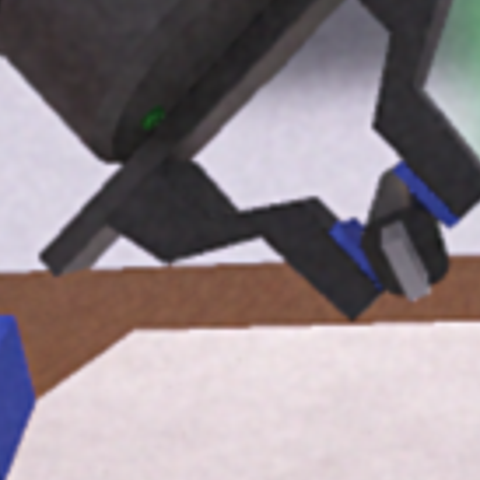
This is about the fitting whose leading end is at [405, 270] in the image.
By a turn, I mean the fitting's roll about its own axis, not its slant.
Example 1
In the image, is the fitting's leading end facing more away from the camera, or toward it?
toward
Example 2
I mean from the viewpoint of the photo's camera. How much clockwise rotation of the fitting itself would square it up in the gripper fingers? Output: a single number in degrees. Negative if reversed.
-20
